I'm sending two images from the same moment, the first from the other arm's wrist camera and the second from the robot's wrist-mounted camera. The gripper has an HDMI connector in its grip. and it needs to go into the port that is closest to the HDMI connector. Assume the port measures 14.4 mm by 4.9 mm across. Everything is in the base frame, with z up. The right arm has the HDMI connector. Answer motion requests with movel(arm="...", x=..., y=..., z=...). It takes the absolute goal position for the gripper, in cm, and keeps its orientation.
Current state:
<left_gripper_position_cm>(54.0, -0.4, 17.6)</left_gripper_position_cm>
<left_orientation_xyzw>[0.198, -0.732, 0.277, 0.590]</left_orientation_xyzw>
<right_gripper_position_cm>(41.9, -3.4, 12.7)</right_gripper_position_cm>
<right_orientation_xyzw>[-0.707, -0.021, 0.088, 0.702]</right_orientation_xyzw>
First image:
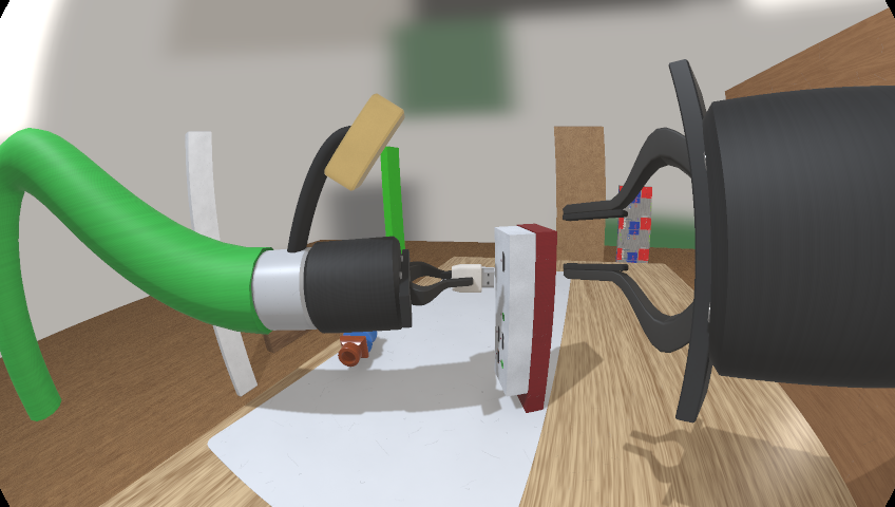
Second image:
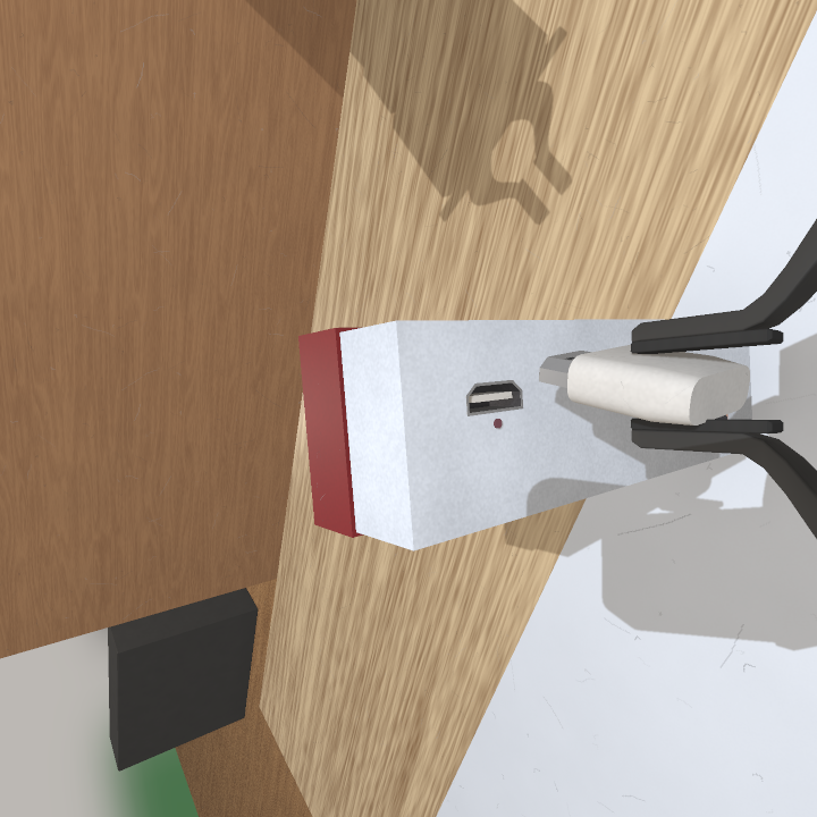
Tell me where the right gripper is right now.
(41.9, -3.4, 12.7)
